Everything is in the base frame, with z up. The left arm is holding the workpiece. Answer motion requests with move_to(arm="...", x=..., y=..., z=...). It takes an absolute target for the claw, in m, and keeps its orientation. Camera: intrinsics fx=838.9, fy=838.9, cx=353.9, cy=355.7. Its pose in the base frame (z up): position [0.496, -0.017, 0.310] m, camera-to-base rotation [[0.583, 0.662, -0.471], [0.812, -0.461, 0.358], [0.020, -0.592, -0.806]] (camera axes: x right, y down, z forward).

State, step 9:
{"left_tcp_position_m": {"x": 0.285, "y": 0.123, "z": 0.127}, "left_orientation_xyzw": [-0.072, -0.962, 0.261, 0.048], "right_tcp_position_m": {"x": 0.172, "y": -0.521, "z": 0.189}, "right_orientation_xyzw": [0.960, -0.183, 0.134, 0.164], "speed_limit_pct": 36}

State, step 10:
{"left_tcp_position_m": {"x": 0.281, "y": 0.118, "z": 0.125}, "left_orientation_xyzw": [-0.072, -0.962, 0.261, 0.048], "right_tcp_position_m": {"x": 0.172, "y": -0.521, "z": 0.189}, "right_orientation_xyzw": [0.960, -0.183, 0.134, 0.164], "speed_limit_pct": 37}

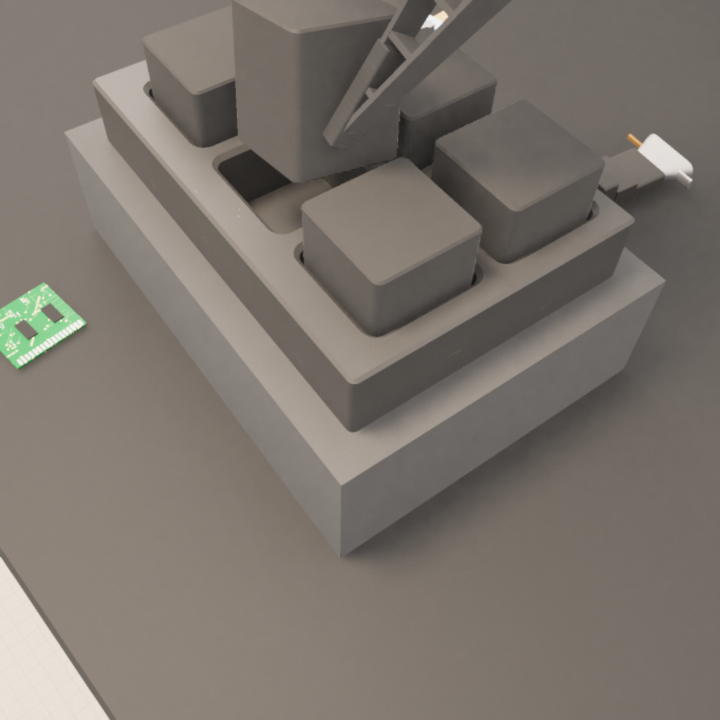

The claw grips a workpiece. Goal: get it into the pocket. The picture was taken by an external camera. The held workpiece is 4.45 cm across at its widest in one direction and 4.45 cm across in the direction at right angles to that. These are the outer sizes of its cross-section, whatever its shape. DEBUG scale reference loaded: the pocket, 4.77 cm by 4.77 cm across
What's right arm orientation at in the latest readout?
[0.960, -0.183, 0.134, 0.164]
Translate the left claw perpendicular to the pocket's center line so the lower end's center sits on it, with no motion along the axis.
move_to(arm="left", x=0.276, y=0.113, z=0.125)
